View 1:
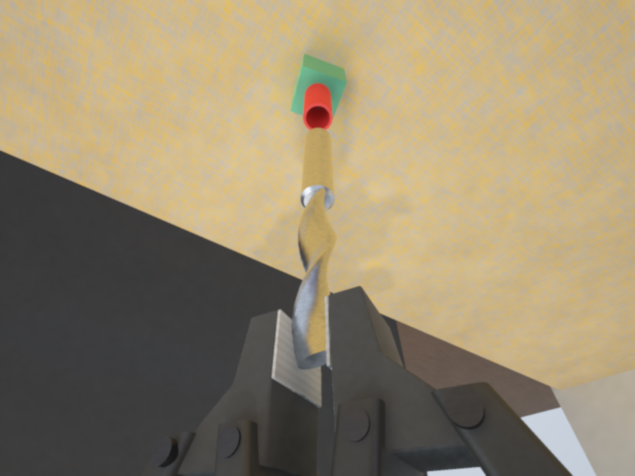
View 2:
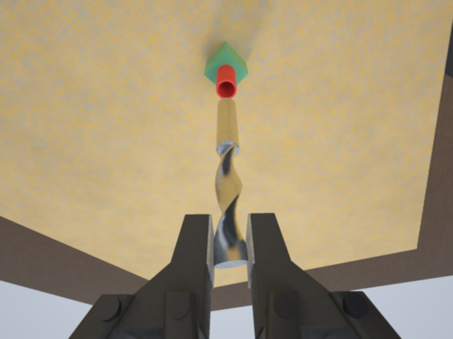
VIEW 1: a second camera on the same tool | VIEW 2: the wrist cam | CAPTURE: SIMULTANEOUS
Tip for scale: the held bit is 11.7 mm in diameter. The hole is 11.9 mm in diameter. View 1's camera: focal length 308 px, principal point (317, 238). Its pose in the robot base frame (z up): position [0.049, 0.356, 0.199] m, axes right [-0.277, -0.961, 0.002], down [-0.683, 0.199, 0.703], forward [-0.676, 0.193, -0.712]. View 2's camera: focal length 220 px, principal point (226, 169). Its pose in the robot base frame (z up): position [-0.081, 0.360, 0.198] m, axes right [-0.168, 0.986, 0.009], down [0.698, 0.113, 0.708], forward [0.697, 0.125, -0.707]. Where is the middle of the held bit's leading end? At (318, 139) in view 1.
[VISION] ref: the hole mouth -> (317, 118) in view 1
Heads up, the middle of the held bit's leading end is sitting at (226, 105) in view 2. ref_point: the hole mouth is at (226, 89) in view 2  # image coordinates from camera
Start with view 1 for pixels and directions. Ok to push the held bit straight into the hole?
Yes. It's lined up and straight, so push it straight in.
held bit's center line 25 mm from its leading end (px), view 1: (317, 170)
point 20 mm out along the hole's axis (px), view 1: (317, 137)
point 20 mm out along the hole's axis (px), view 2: (226, 104)
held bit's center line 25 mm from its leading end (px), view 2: (227, 128)
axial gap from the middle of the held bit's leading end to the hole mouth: 2.18 cm
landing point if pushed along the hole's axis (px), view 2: (226, 89)
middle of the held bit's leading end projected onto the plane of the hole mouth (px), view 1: (317, 118)
